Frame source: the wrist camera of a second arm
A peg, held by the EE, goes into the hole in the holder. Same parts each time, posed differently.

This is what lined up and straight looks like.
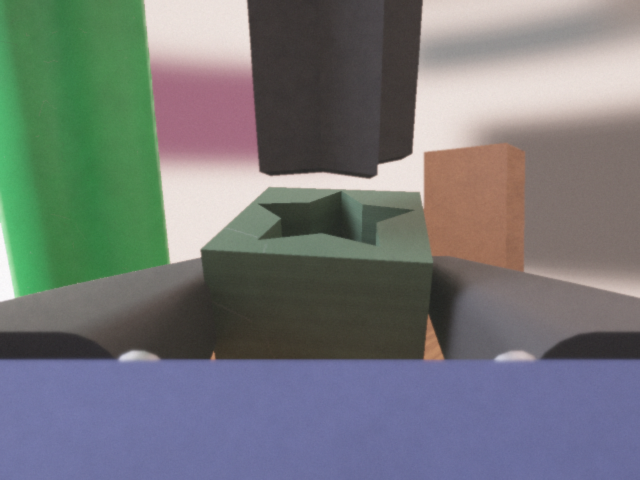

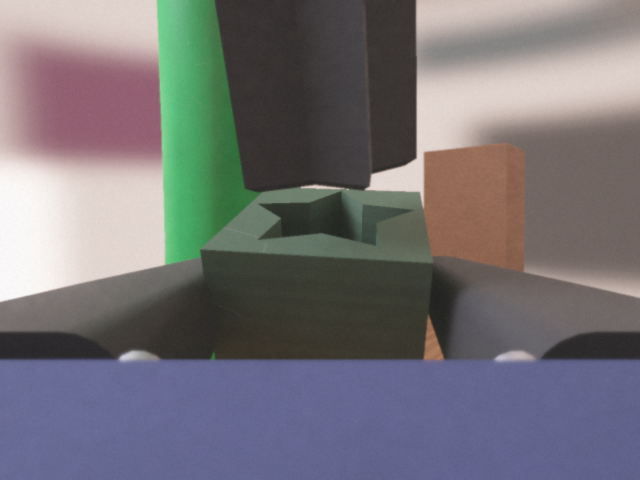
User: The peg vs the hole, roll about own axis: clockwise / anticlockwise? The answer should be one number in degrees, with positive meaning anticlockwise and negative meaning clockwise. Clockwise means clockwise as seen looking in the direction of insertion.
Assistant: -4
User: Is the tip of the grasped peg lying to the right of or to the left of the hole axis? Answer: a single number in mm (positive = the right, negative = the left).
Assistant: -1

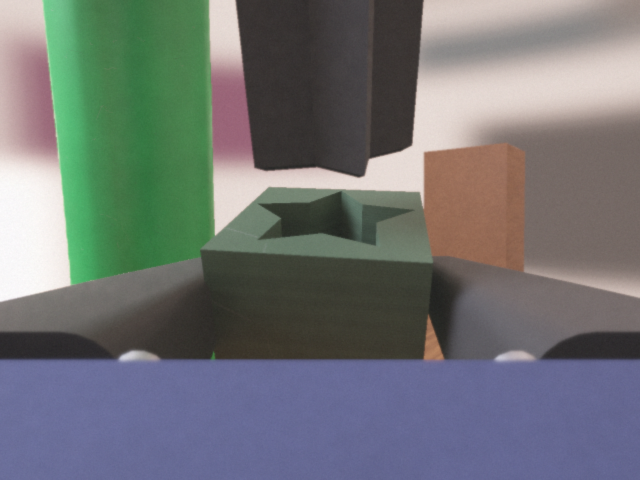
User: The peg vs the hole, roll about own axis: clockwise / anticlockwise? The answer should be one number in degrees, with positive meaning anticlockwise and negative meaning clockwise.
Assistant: -6
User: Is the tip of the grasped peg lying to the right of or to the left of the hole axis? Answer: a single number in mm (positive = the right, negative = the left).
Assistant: 0

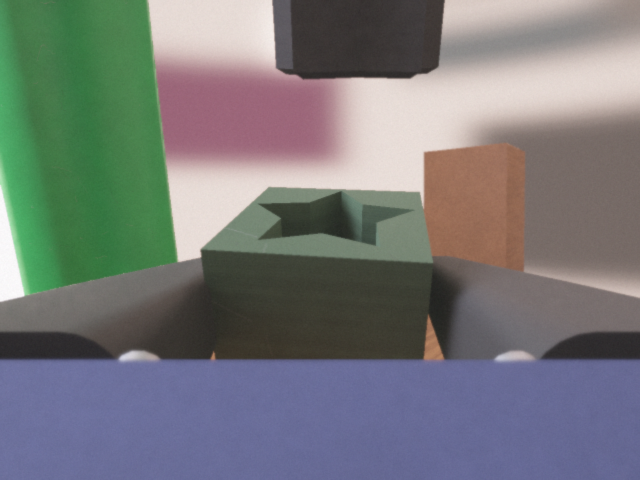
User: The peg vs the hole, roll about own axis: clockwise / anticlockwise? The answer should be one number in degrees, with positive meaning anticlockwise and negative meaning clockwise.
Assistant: 6
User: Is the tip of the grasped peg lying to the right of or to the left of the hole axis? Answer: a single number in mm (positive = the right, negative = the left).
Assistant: 5

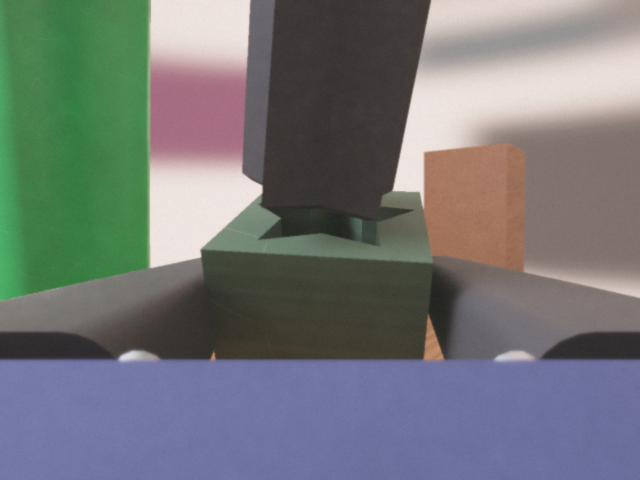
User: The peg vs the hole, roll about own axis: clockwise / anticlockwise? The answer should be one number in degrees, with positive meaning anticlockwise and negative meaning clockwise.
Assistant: 11
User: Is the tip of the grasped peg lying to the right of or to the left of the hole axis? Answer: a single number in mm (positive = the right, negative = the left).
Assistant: -2

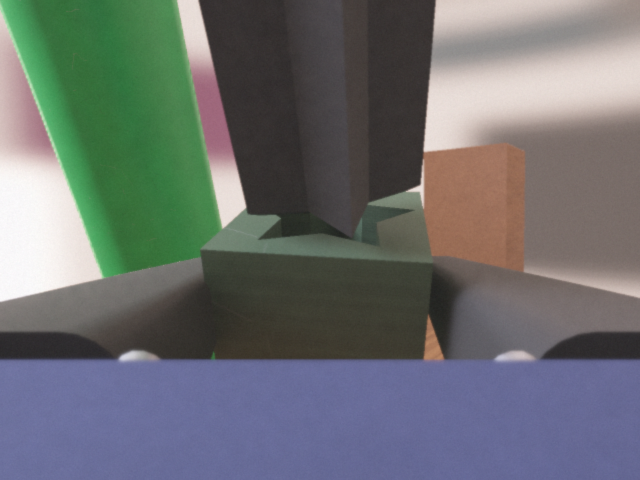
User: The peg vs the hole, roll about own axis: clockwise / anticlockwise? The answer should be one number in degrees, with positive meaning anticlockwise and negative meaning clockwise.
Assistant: -16
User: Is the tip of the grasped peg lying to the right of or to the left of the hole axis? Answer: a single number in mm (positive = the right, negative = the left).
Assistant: 0

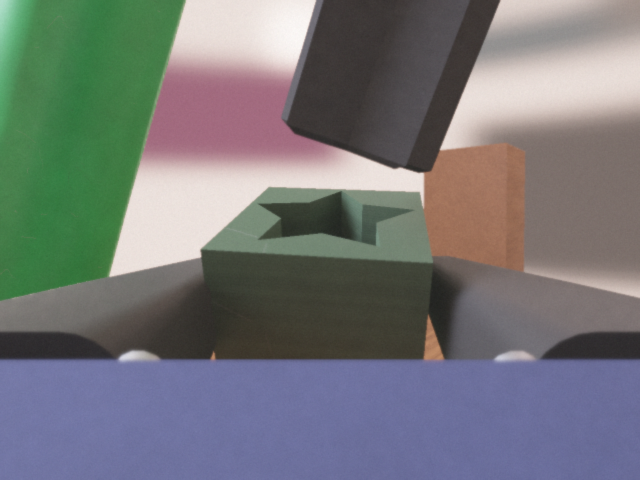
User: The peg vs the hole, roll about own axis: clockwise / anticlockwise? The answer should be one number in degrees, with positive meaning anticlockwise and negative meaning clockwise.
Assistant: -1
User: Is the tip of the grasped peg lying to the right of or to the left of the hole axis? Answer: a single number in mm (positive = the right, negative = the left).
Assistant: 4

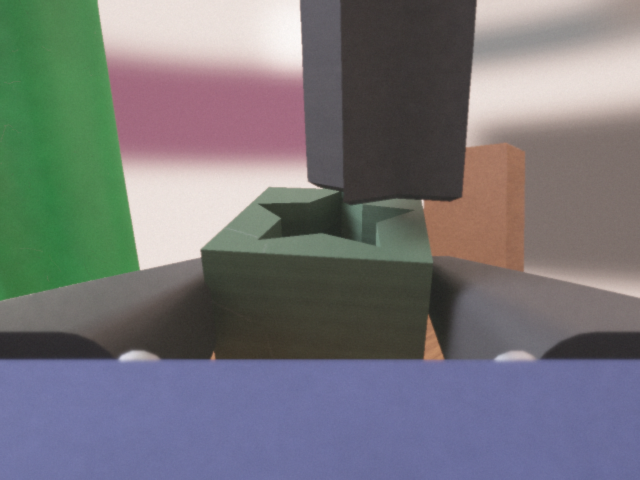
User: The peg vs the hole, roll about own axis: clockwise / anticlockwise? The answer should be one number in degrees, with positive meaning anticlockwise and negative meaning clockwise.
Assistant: 11
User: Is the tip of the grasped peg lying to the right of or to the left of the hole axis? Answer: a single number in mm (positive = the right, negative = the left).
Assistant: 12
